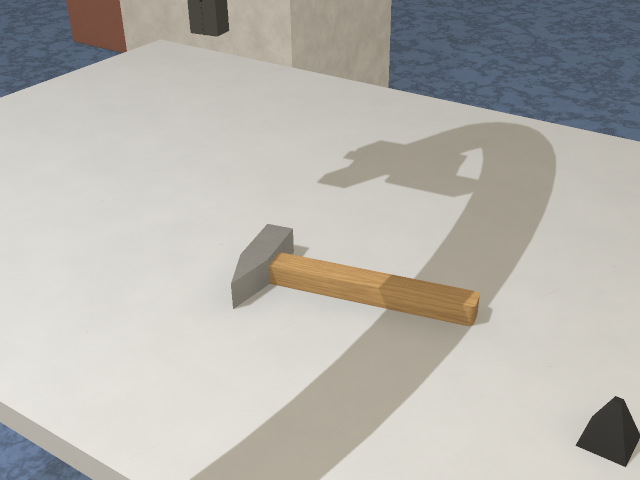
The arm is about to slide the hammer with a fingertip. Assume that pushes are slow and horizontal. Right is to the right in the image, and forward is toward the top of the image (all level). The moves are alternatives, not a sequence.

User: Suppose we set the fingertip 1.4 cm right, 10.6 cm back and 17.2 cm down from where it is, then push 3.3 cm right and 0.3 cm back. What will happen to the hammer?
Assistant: It slides along with almost no turn.

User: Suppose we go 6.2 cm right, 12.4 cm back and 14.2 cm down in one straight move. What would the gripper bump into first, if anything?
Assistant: Nothing

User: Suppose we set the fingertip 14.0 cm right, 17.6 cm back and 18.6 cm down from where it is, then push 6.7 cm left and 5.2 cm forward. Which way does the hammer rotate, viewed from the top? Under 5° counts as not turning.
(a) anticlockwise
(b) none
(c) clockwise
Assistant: a

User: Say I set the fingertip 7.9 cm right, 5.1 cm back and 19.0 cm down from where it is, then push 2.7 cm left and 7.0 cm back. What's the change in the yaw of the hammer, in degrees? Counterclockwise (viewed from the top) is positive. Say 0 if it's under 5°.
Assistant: 0

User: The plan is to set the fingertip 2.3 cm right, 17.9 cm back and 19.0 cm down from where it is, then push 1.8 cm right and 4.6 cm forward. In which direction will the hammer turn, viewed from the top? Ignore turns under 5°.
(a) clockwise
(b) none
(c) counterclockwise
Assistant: a

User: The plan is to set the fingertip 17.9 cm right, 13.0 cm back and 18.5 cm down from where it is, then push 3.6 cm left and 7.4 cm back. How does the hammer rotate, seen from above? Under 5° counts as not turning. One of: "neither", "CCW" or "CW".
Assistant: CW

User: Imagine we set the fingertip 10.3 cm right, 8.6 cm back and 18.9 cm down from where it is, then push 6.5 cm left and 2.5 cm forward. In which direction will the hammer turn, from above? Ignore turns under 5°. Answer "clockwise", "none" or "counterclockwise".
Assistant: counterclockwise

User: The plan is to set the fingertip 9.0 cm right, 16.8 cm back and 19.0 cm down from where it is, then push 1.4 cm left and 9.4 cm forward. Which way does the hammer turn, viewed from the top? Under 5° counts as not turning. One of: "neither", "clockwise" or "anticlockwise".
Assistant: anticlockwise

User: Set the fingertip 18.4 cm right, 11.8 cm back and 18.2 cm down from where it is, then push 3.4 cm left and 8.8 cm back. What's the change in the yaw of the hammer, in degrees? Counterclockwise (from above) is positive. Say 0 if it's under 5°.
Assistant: -33
